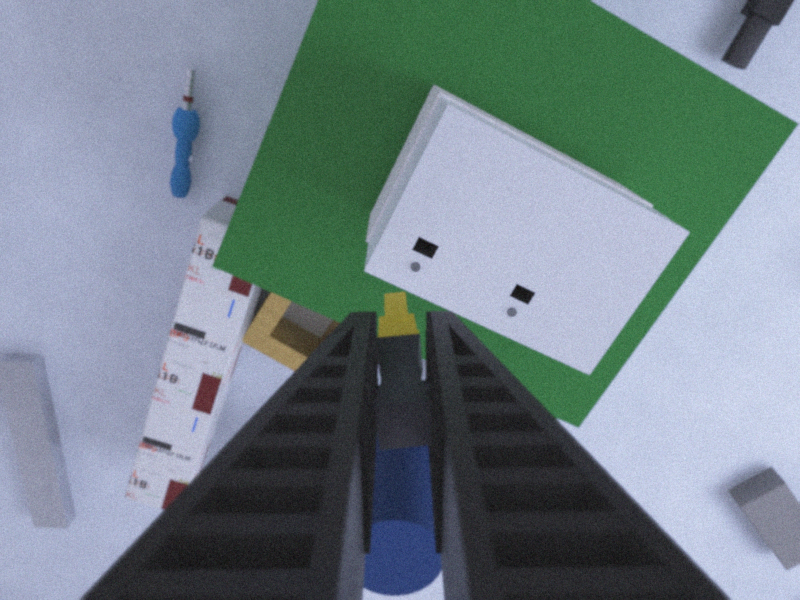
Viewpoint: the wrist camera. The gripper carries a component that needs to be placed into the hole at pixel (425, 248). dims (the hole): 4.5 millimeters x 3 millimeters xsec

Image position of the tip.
(395, 297)

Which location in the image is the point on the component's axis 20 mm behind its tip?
(398, 340)

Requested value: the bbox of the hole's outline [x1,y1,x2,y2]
[411, 236, 439, 259]

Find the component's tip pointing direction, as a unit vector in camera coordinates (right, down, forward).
[-0.03, -0.35, 0.94]

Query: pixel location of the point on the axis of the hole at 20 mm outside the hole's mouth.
(430, 284)

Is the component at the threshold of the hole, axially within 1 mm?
No

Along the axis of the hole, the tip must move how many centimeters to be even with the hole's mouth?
0.9 cm

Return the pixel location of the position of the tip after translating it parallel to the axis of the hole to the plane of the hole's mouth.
(395, 281)

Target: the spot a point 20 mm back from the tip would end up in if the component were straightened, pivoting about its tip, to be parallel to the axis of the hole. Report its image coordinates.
(394, 345)

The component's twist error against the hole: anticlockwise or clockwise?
The twist error is anticlockwise.

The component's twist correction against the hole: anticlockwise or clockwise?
The twist correction is clockwise.

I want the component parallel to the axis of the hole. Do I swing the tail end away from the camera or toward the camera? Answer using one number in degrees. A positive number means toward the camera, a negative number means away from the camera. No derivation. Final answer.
-3

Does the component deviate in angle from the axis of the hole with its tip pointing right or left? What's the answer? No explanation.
Left

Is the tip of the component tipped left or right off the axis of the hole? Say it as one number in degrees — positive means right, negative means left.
-2

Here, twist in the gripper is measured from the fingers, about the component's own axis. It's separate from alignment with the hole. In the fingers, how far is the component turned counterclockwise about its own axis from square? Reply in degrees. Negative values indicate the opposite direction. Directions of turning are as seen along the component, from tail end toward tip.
5

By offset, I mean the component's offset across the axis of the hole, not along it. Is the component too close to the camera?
No.

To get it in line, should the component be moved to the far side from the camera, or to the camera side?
To the camera side, 7 mm.
